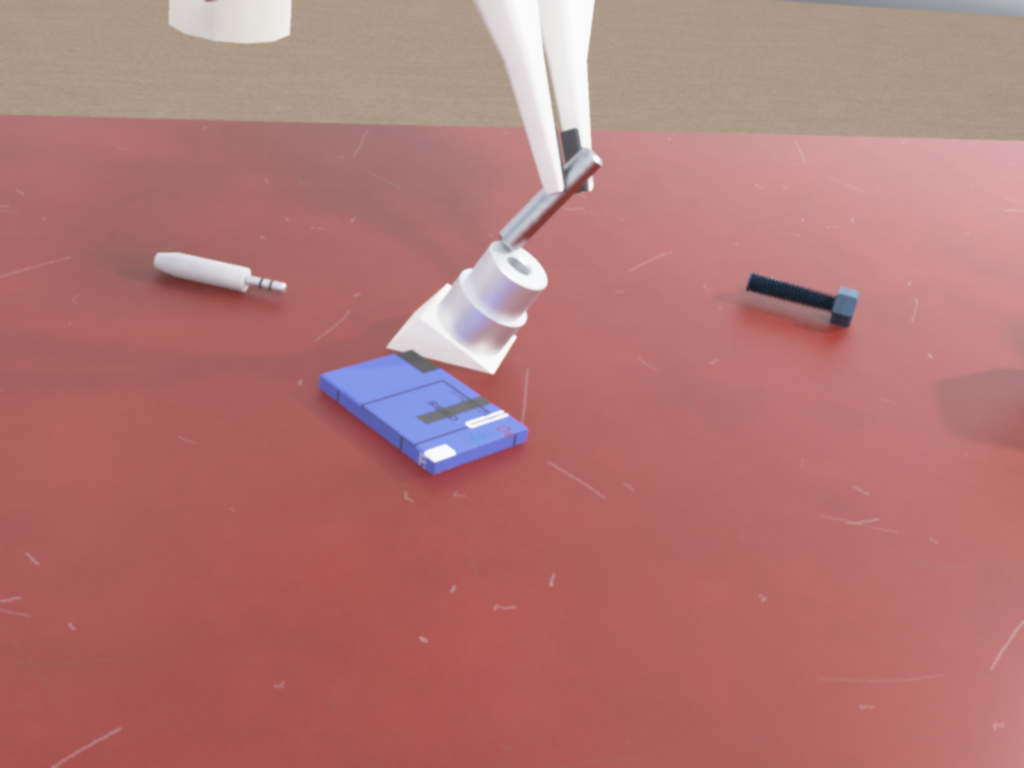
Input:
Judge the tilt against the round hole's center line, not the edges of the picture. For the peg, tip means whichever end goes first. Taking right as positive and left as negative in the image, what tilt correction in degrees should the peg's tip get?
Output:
7°
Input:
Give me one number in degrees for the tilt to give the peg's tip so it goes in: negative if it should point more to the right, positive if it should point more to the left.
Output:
-7°
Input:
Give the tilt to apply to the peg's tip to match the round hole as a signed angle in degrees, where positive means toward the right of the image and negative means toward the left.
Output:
+7°
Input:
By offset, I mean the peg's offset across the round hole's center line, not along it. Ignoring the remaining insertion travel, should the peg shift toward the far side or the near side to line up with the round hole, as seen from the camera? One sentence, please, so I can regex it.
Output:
It should shift toward the near side.
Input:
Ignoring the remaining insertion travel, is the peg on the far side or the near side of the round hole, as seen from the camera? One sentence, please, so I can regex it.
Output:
It is on the far side.
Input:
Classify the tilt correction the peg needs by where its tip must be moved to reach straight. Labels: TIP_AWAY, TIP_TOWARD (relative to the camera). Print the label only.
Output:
TIP_AWAY
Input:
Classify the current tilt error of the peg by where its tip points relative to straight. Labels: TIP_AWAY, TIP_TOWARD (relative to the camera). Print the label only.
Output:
TIP_TOWARD
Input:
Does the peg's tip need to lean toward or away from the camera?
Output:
It needs to lean away from the camera.
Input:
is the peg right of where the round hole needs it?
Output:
no
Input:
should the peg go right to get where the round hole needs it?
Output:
yes
